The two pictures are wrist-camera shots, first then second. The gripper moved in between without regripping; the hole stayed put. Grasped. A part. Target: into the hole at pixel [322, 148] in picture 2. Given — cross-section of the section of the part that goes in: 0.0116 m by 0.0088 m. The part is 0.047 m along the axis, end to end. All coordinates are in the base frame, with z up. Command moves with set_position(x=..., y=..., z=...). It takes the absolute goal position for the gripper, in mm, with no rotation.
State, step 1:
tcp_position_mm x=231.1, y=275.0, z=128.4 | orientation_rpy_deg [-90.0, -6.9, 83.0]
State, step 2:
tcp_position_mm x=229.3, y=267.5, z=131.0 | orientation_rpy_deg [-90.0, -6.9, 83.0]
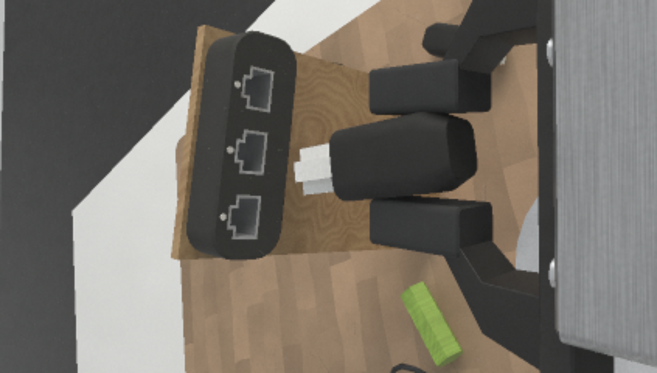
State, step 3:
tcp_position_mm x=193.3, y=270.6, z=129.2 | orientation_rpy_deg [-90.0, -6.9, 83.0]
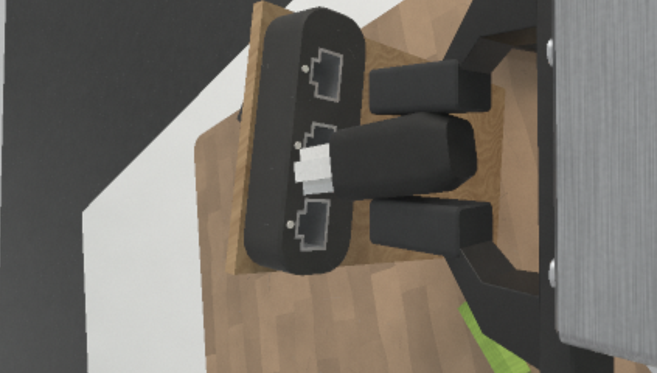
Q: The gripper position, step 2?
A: x=229.3, y=267.5, z=131.0
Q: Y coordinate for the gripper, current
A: 270.6 mm
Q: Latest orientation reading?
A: [-90.0, -6.9, 83.0]
